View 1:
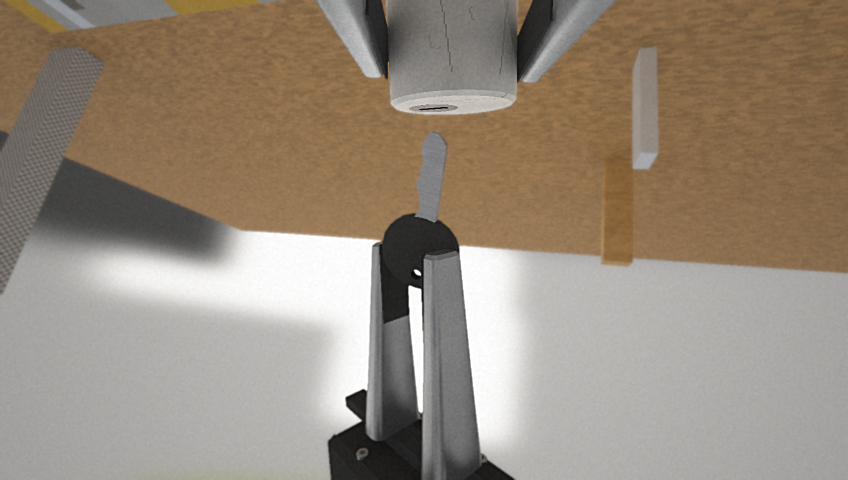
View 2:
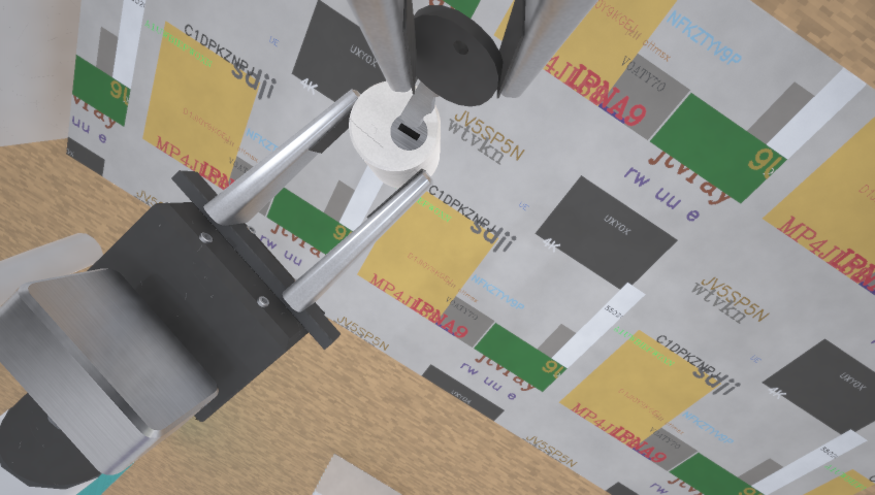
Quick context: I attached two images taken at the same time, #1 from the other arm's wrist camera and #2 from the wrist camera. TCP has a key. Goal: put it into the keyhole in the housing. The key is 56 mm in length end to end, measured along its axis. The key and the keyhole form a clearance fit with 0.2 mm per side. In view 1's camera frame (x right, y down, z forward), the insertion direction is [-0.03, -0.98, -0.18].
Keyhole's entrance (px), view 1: x=433, y=108
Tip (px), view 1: x=435, y=132
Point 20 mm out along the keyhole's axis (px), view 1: x=435, y=177
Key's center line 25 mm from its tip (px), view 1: x=425, y=208
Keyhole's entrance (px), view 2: x=409, y=131
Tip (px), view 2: x=409, y=123
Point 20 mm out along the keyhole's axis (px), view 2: x=404, y=113
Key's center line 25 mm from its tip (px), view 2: x=431, y=91
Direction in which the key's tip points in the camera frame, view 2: [-0.36, 0.10, 0.93]
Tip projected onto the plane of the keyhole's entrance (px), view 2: x=410, y=128
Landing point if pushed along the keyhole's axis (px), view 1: x=435, y=109

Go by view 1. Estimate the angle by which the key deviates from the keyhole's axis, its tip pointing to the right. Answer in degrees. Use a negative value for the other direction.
9

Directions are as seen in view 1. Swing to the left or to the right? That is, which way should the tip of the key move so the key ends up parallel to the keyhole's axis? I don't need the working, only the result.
Left

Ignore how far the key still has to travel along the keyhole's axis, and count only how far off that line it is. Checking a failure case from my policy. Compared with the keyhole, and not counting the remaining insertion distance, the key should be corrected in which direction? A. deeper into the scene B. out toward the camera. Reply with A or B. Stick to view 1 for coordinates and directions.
B

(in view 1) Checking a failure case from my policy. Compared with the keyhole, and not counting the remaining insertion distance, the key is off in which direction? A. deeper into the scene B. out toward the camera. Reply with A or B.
A

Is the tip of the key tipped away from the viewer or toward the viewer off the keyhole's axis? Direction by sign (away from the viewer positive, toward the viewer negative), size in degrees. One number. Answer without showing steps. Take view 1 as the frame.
-18

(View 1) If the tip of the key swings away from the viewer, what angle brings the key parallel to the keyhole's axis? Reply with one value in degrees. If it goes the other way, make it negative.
18

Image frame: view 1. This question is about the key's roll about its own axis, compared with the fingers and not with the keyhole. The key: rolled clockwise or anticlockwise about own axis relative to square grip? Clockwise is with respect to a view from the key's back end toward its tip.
Clockwise

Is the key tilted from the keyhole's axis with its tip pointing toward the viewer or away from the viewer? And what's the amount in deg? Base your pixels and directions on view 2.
0°
